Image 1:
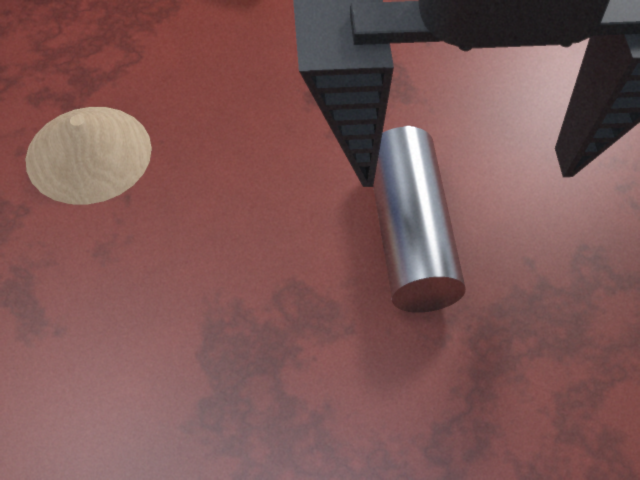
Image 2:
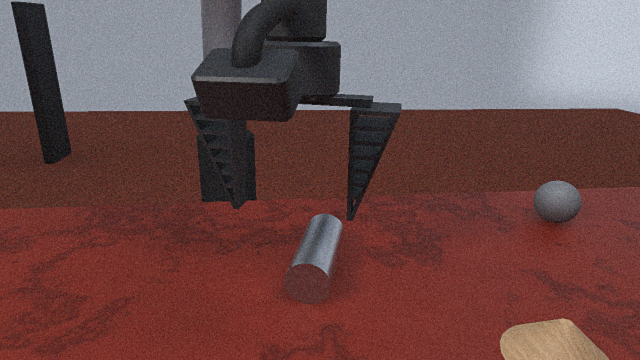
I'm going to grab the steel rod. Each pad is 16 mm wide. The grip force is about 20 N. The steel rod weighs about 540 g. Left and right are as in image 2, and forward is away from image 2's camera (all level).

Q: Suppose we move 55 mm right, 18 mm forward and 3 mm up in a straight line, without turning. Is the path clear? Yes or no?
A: Yes
